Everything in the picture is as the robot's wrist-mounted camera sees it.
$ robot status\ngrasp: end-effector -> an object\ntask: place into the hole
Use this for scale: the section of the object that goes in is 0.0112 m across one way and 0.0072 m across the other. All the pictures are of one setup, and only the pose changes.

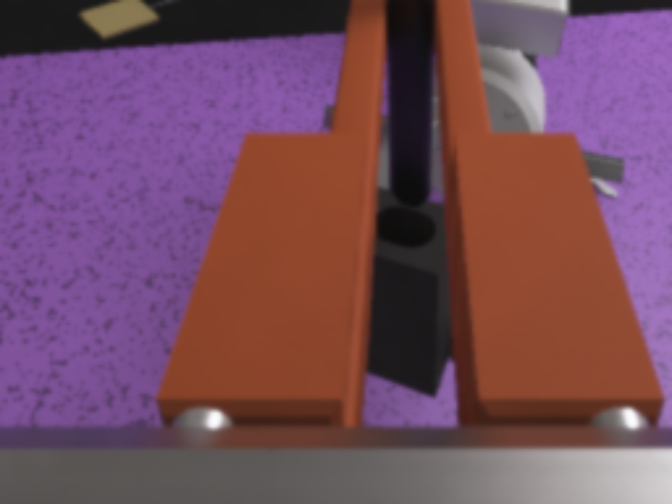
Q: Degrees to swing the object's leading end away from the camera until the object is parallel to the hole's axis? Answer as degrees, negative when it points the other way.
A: -3

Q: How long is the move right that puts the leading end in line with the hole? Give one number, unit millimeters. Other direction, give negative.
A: -1.7

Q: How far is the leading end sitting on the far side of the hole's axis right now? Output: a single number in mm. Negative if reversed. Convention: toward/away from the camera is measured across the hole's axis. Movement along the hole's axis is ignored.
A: 5.2

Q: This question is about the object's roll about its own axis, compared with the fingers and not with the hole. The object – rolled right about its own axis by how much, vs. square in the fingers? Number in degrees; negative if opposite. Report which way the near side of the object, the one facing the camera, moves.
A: -19
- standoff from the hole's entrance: 3.7 mm

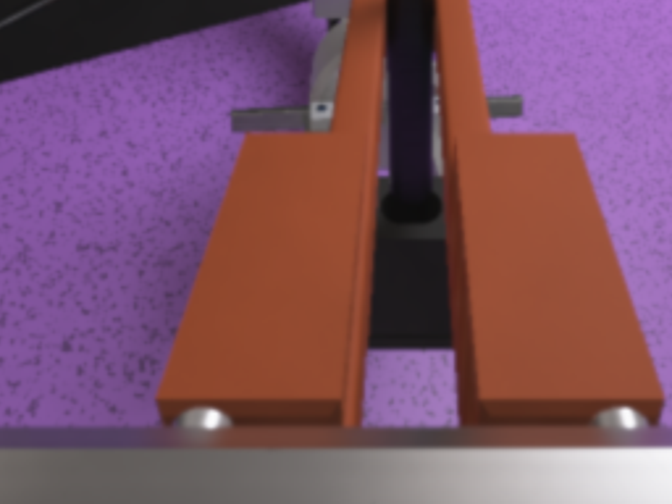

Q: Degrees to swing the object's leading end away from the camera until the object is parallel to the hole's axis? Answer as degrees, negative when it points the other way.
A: 0

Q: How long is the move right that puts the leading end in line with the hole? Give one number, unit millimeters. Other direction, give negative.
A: 0.1

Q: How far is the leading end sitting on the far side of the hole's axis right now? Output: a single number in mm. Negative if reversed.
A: -2.1

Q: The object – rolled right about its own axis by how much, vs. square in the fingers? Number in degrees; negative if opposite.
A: 0
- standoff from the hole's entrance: 4.2 mm

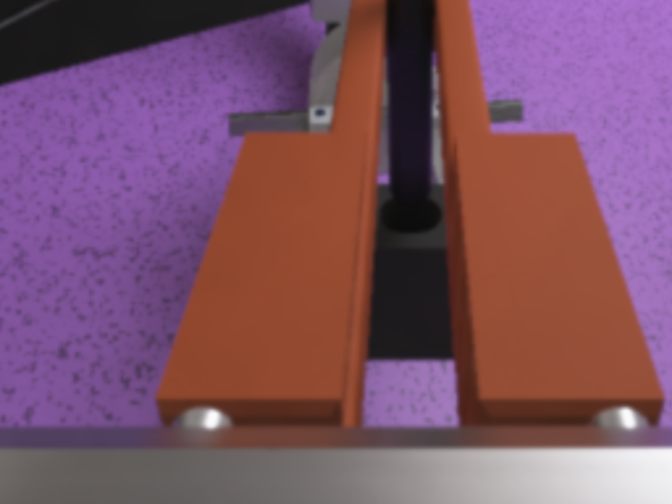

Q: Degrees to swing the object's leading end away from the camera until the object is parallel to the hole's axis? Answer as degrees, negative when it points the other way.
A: 0

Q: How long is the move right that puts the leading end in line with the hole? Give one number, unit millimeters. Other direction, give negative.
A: 0.0

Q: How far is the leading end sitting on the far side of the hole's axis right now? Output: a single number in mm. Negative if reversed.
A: 0.0

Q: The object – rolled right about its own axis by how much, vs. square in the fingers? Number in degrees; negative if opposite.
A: 0
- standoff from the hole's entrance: 4.7 mm

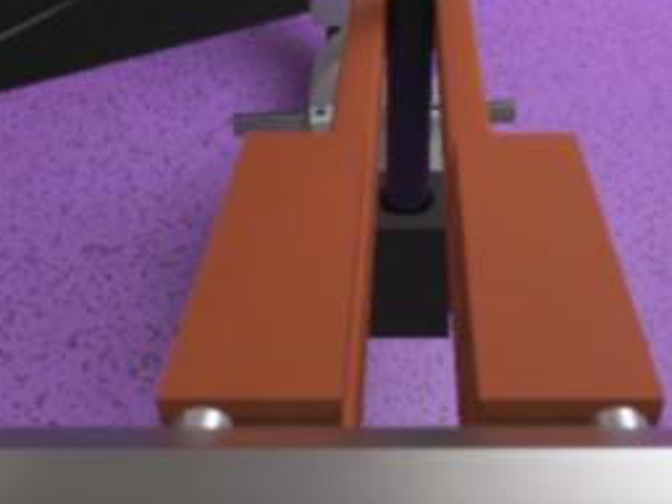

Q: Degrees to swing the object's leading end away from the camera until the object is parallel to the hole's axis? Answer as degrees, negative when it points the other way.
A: 0

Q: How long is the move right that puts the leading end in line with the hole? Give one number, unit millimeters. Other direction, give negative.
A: -0.4

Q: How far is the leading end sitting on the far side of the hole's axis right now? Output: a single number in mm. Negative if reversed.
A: -12.2

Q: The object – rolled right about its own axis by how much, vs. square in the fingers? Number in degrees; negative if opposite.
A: 1
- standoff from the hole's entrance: 10.2 mm

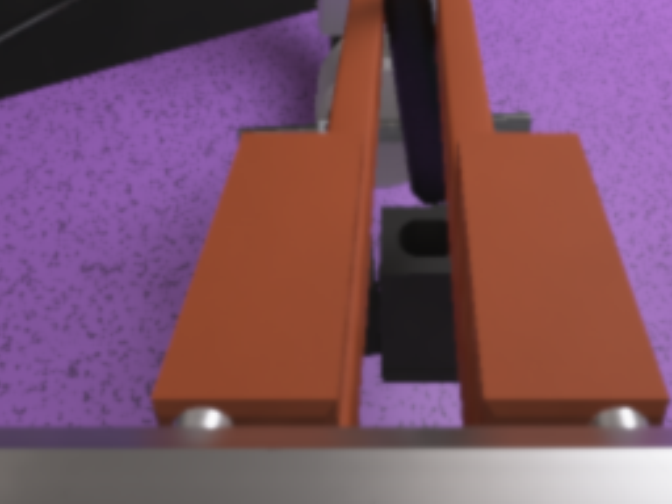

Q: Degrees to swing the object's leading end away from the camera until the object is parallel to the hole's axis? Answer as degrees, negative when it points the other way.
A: -1

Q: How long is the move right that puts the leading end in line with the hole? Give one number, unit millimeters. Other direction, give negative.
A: -0.8

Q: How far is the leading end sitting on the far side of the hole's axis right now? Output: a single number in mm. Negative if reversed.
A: 3.1

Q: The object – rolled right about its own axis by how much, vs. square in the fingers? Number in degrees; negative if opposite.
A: 0
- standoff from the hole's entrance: 10.5 mm

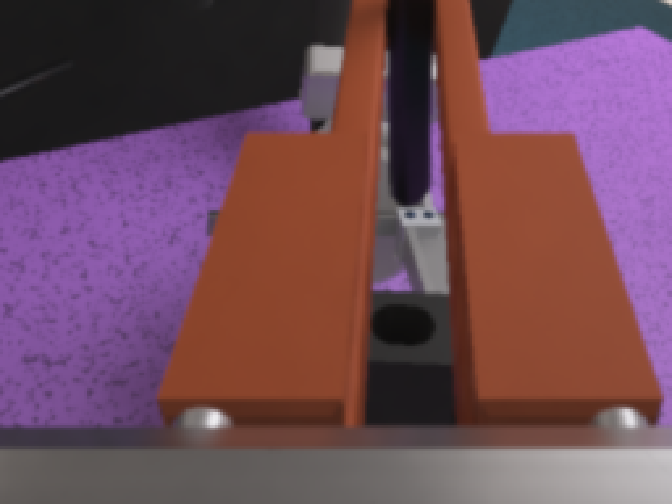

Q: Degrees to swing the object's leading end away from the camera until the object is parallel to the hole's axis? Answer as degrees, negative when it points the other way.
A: -9

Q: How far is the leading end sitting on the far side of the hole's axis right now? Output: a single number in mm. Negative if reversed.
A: 12.4

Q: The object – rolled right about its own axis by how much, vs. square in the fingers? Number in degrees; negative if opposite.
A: 28
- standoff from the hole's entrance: 27.2 mm

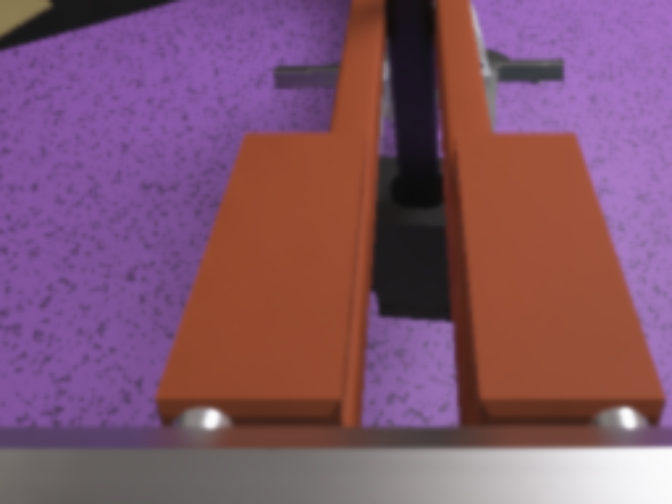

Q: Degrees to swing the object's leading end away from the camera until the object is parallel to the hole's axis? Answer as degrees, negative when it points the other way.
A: 0

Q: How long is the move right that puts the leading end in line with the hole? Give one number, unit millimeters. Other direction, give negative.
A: 0.0

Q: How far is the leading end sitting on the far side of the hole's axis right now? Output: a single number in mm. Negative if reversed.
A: 0.3

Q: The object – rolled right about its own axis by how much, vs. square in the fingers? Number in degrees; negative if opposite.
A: -6
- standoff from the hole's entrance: 1.3 mm

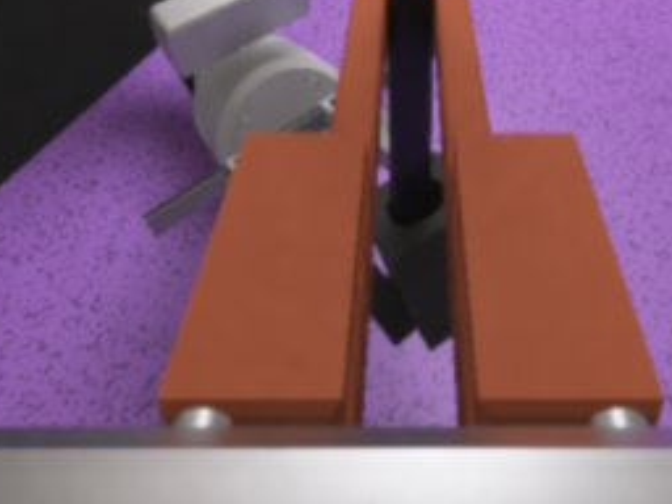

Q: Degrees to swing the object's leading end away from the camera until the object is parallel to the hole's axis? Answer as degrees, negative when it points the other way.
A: 3

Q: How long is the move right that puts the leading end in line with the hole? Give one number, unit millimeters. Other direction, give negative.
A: 1.4

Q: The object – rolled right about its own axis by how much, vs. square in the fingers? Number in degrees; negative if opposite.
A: 22
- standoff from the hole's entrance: 1.0 mm
